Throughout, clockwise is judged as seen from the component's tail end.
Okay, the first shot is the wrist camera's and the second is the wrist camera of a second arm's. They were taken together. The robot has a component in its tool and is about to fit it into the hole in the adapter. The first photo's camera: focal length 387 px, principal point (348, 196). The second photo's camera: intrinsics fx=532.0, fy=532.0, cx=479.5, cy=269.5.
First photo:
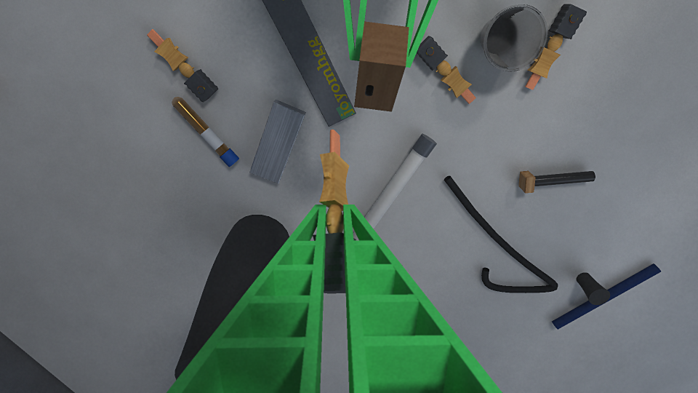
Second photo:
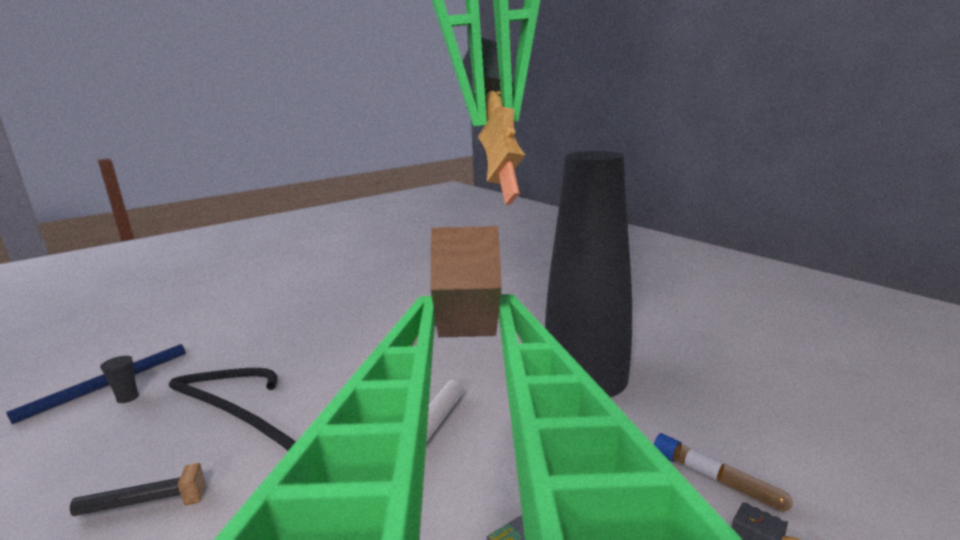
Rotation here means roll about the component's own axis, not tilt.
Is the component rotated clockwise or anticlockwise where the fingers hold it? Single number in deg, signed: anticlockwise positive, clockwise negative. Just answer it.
23
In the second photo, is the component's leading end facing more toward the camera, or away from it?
Toward
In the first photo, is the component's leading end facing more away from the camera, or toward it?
Away
